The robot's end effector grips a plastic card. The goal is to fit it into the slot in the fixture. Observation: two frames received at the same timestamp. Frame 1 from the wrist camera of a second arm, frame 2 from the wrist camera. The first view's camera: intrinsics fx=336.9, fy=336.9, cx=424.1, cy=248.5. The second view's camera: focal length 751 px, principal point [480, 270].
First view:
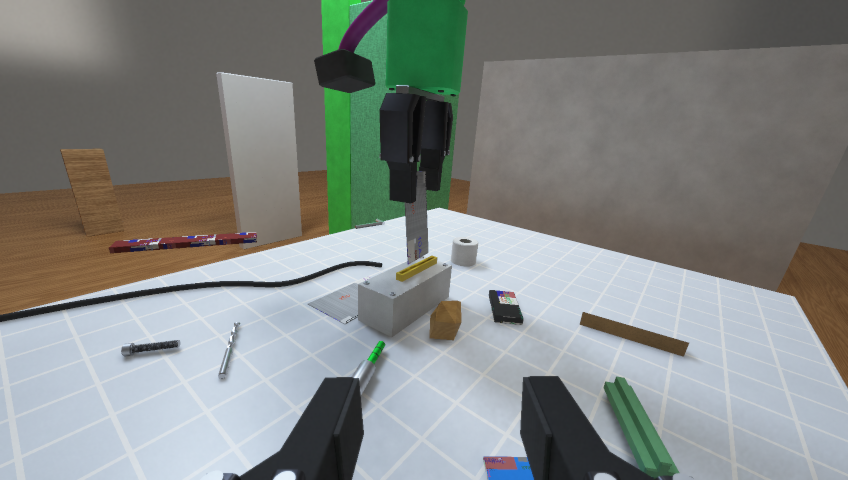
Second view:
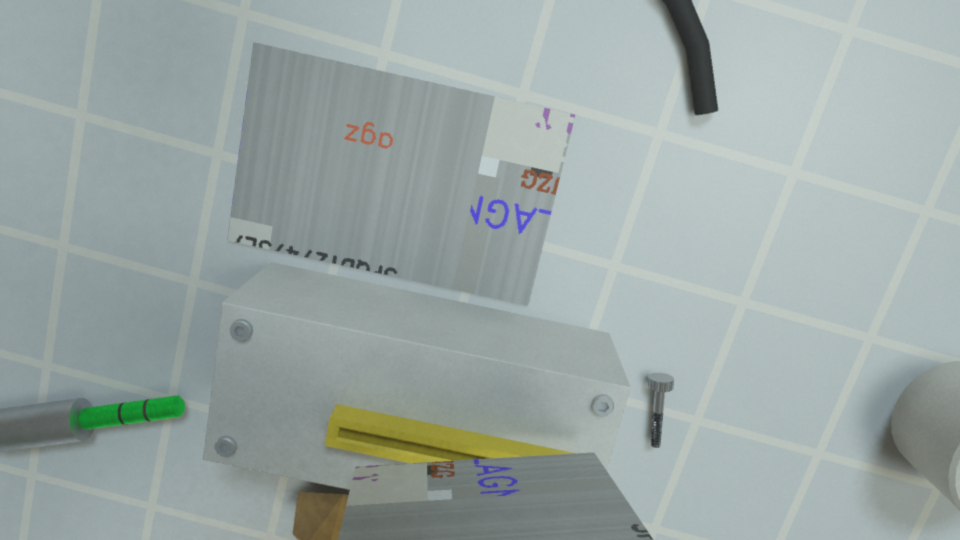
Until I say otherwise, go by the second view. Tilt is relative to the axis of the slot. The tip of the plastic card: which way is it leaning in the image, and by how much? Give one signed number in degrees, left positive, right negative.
5°
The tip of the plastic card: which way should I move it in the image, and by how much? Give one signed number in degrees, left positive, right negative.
-5°
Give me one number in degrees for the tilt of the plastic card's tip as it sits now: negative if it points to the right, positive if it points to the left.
+5°
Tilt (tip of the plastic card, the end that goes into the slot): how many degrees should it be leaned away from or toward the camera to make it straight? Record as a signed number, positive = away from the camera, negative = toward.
-10°
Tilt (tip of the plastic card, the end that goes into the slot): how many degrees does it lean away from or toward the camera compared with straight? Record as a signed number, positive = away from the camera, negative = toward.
10°
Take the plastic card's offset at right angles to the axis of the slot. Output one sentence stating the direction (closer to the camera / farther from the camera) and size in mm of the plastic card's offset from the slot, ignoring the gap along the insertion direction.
The plastic card is 2.3 mm closer to the camera.
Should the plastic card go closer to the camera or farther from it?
Farther
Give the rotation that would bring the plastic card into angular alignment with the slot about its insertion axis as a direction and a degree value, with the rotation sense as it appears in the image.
clockwise 14 deg
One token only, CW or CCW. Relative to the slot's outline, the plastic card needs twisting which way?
CW
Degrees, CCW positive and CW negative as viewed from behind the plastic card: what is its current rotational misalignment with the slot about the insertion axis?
14°
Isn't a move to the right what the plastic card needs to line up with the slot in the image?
No
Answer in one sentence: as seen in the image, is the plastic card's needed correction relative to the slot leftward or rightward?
Its needed correction is leftward.
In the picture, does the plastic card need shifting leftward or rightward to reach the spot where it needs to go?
It needs shifting leftward.
